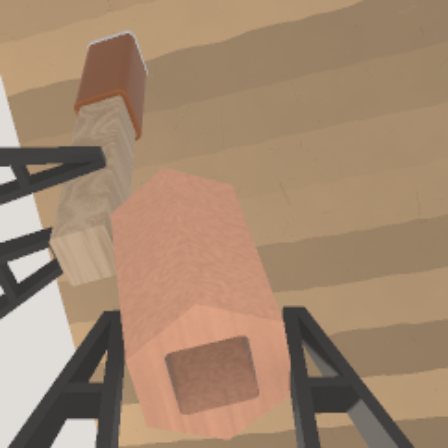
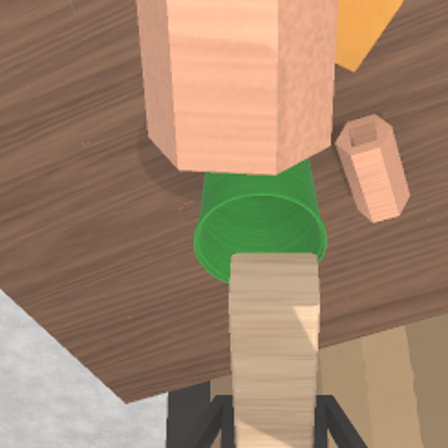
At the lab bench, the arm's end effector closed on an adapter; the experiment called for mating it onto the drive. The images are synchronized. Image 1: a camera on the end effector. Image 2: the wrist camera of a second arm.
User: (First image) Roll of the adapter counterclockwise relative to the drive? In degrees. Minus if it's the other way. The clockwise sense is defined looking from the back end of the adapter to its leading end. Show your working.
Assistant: Across its leading end, its midline runs from [119, 244] to [238, 215]
Matched to the drive, that would run from [121, 249] to [236, 210]
So it's rolled about 6° clockwise
=> -6

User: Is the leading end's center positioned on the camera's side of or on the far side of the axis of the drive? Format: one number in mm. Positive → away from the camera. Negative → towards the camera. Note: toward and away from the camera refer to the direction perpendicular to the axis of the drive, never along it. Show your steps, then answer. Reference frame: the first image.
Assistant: The first image: leading end at [178, 229], drive at [86, 256]
The second image: leading end at [238, 143], drive at [274, 278]
Let g be the gap along the axis, d the offset away from the first image's camera, and s the offset to the right in the first image
s ≈ 18.5 mm
In the first image it looks -8.3 mm out along the axis: 0.54 g + 0.84 d - 0.08 s = -8.3
In the second image it looks 20.5 mm out along the axis: 0.82 g - 0.23 d + 0.53 s = 20.5
Solving: g = 9.1 mm, d = -14.0 mm
=> -14.0

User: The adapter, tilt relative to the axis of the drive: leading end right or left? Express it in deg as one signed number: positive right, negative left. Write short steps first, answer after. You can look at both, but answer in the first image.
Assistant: Leading end at [178, 229]
30 mm back along its center line: [198, 315]
If it were straight, that would be at [179, 319]
The difference has a component of 19.1 px right
At about 5.81 px/mm, that's 19.1 / 5.81 = 3.3 mm
Its back end leans asin(3.3 / 30) = 6° that way, so its leading end points left
=> -6

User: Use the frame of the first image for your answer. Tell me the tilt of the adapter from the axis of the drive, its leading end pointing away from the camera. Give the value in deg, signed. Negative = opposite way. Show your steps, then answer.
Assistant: Leading end at [178, 229]
30 mm back along its center line: [198, 315]
If it were straight, that would be at [179, 319]
The difference has a component of 5.5 px towards the camera
At about 4.69 px/mm, that's 5.5 / 4.69 = 1.2 mm
Its back end leans asin(1.2 / 30) = 2° that way, so its leading end points away from the camera
=> 2
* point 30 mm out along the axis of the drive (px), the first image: [73, 342]
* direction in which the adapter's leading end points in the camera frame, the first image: [-0.15, -0.58, 0.80]
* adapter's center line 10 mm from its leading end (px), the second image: [237, 74]
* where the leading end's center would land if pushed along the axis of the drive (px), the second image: [240, 196]
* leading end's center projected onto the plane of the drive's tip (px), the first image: [178, 207]
